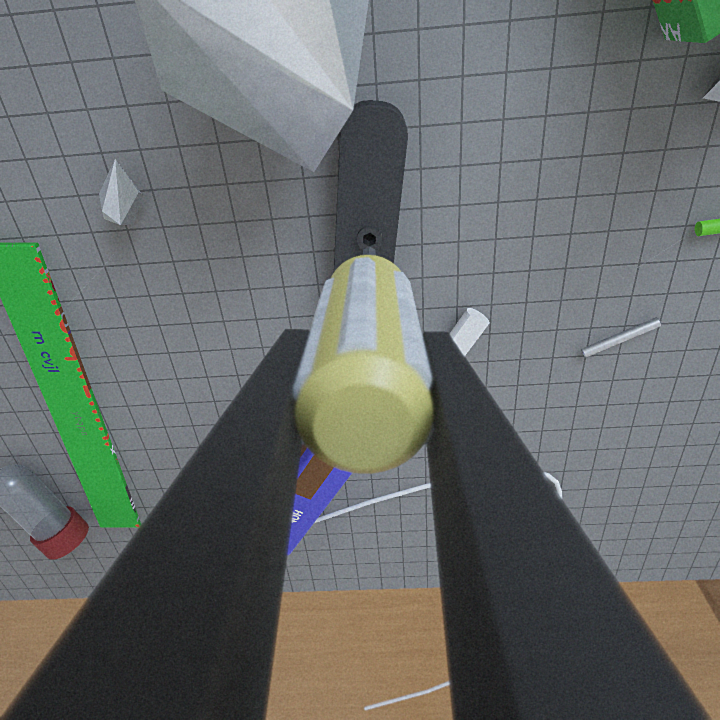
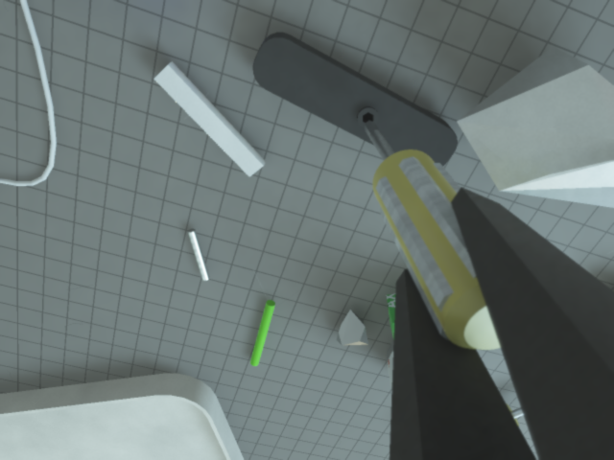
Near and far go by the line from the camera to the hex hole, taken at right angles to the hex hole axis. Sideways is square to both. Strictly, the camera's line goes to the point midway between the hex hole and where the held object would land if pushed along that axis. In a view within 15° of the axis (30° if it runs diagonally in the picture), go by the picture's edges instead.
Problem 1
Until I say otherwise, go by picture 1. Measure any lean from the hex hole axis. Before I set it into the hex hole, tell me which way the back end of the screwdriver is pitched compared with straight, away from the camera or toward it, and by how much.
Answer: Toward the camera by 8°
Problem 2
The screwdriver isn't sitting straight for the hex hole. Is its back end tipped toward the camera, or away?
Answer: Toward
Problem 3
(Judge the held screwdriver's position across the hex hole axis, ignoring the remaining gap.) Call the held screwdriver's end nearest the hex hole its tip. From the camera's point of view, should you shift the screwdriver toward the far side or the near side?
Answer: The near side
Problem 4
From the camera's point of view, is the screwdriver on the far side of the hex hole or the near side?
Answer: The far side
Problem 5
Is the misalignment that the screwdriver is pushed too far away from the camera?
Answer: Yes
